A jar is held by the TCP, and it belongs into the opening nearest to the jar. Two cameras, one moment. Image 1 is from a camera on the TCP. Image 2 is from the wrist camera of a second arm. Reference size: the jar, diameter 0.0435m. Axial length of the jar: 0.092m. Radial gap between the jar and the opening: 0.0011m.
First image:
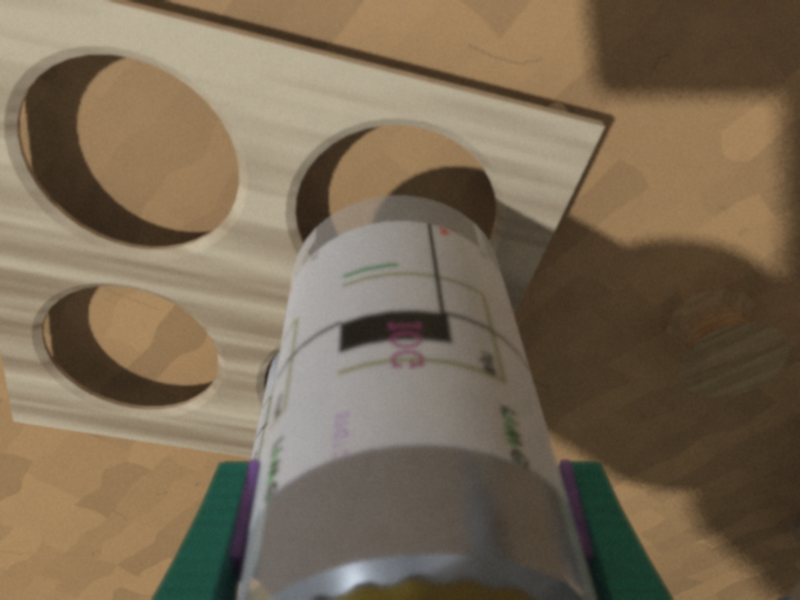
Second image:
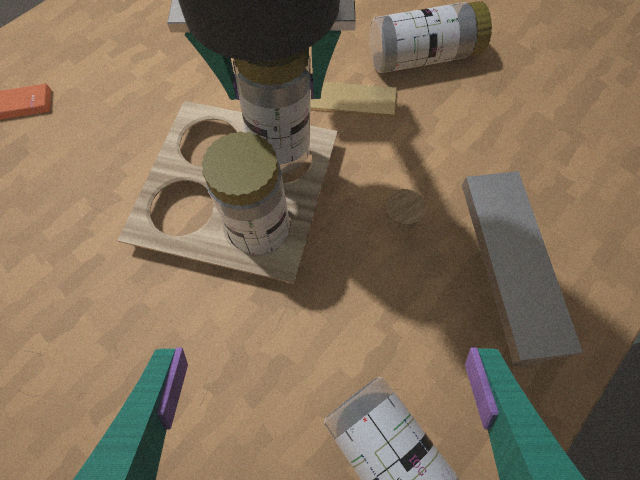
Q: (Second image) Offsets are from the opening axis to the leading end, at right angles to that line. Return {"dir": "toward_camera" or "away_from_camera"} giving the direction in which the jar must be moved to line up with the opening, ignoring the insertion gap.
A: {"dir": "away_from_camera"}
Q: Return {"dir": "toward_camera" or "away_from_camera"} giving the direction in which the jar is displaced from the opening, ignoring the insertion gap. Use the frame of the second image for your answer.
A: {"dir": "toward_camera"}
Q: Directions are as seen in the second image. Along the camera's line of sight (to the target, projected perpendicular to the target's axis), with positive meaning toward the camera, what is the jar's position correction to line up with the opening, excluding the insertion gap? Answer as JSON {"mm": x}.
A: {"mm": -5.2}
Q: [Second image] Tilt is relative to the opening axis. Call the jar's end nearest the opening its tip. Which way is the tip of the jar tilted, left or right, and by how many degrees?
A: Left, 3 degrees
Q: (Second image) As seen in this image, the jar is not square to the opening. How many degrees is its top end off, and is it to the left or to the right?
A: 3 degrees, to the right
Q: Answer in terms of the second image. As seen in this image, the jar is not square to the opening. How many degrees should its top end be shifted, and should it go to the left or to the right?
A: 3 degrees, to the left
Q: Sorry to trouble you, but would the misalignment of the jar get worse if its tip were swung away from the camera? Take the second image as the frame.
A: No
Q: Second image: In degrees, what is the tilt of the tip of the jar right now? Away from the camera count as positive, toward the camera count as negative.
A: -3°
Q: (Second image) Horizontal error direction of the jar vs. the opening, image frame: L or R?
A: L
